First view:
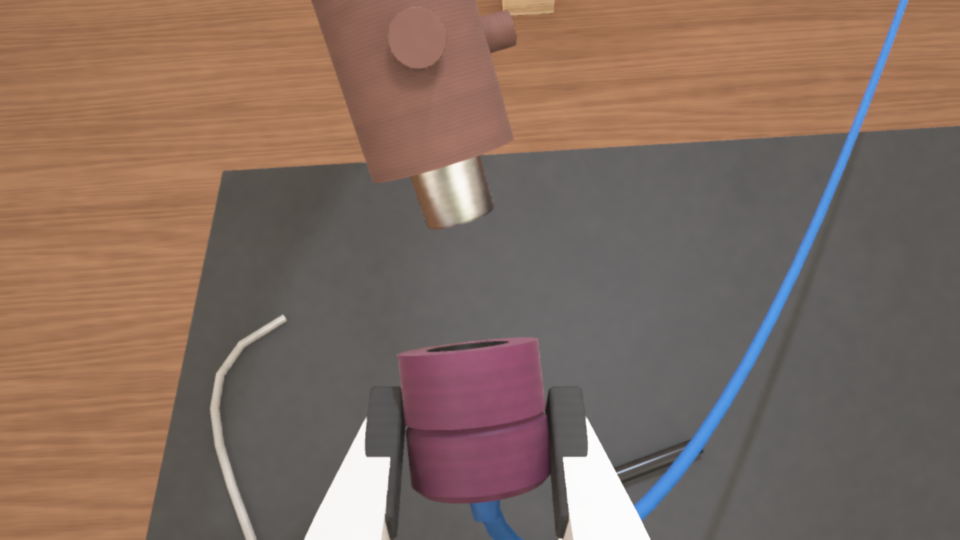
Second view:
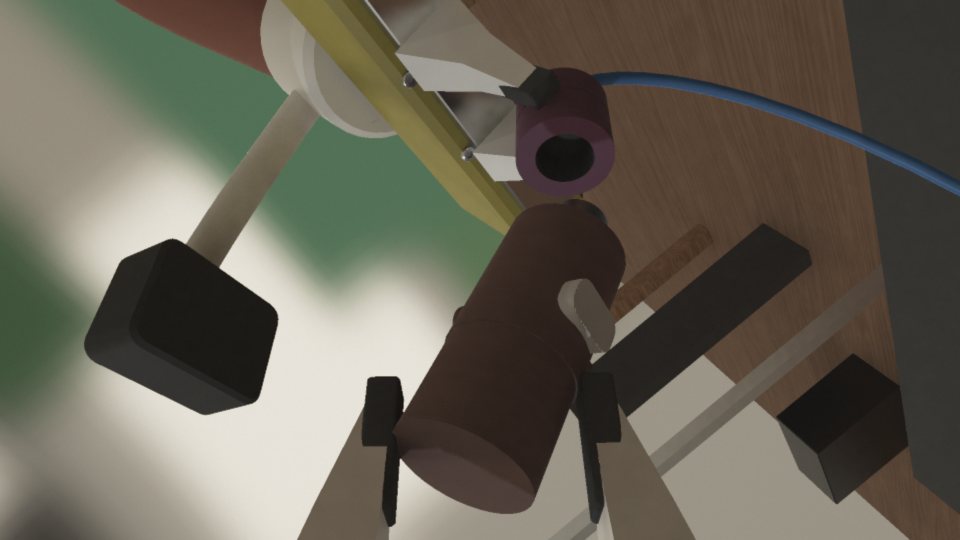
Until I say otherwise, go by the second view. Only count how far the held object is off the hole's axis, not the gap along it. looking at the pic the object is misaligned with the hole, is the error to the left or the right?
to the right
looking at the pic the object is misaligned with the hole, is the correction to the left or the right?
to the left
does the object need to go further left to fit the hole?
yes
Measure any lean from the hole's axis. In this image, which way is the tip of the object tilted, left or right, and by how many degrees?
Right, 20 degrees
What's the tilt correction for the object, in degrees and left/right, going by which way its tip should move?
20° left
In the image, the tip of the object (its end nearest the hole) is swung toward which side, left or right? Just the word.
right
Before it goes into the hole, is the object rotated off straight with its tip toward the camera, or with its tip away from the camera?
It's rotated with its tip away from the camera.
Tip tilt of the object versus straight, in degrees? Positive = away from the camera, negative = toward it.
+4°
